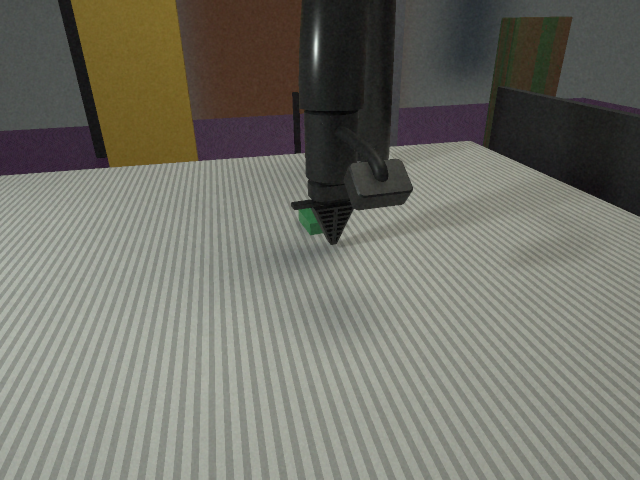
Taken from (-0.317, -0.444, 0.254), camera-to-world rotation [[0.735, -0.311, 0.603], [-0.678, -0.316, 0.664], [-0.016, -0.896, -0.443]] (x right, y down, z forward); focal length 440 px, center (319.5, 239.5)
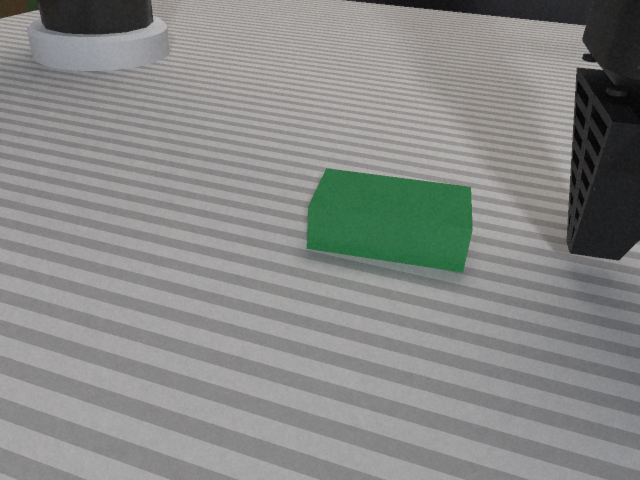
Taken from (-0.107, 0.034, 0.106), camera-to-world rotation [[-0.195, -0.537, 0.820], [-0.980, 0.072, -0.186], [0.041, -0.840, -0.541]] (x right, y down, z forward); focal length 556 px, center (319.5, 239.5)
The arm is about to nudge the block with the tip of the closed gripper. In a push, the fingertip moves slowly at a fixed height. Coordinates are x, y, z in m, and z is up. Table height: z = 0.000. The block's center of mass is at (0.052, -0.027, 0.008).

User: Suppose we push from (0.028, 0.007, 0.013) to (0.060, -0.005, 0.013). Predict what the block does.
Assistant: It slides, and turns clockwise by about 30° (seen from above).
